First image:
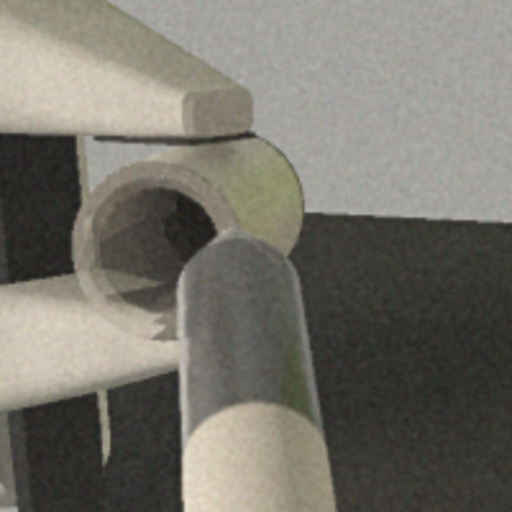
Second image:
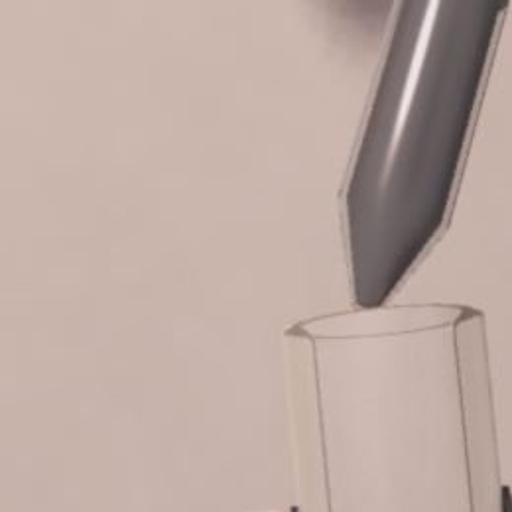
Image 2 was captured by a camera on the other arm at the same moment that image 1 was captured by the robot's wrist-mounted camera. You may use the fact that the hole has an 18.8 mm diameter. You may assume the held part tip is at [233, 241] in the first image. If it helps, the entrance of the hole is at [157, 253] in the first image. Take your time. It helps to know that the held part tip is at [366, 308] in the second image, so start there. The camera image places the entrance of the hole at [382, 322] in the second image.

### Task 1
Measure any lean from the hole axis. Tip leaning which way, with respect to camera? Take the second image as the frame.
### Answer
Toward the camera.
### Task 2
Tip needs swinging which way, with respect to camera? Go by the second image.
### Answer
Away from the camera.
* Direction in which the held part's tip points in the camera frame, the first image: [-0.04, -0.64, 0.77]
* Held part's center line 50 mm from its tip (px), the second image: [450, 8]
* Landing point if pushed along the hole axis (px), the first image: [239, 236]
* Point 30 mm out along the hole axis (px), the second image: [360, 94]
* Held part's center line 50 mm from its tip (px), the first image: [252, 441]
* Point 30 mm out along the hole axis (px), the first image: [98, 289]
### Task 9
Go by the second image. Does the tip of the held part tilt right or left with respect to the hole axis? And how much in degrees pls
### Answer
Left, 20 deg
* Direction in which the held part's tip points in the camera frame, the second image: [-0.26, 0.94, -0.23]
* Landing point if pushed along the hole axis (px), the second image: [368, 336]
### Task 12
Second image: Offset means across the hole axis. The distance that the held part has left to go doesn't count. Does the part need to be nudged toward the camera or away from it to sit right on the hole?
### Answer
Toward it
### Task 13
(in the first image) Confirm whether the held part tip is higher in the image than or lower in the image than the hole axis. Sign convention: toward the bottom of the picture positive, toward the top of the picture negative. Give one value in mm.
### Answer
-2.8
